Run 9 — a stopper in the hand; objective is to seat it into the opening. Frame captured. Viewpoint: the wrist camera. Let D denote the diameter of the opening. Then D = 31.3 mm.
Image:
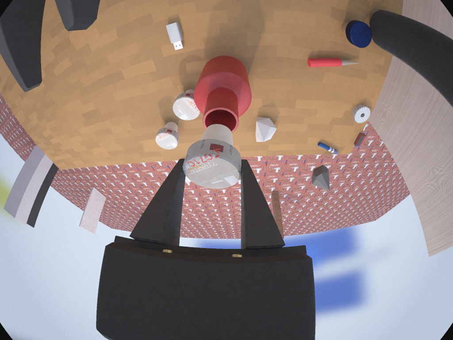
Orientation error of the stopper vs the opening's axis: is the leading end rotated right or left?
Right

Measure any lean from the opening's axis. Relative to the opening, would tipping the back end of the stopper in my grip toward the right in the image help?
Yes

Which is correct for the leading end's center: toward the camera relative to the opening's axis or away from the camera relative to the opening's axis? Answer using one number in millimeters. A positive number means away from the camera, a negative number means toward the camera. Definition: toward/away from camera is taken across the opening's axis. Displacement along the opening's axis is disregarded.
-3

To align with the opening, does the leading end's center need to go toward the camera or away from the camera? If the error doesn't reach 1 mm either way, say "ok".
Away

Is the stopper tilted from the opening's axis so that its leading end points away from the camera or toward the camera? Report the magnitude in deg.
Toward, 1 deg
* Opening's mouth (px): (220, 122)
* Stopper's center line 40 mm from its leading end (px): (211, 171)
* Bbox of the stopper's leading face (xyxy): [204, 124, 231, 144]
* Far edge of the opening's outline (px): (219, 134)
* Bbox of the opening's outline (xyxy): [204, 109, 236, 134]
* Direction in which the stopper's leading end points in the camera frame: [0.09, -0.80, 0.59]
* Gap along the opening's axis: 22 mm
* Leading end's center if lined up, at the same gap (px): (219, 137)
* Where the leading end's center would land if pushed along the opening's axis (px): (219, 120)
